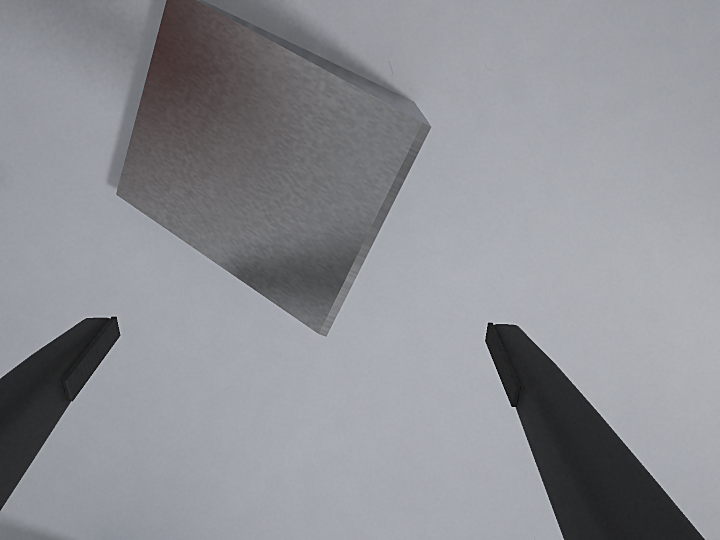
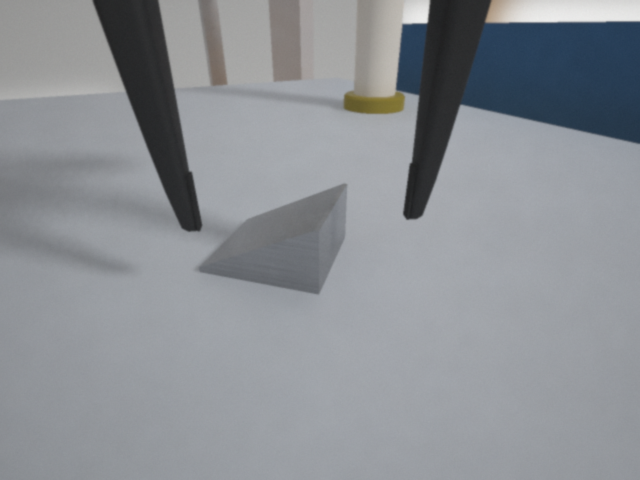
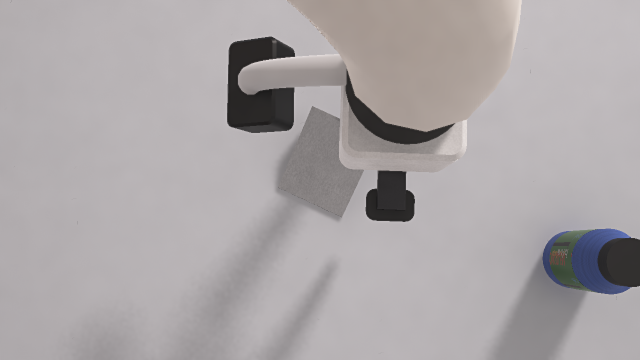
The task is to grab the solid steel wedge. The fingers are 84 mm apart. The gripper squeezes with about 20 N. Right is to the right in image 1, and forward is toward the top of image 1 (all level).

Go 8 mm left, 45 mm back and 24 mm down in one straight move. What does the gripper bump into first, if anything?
Nothing
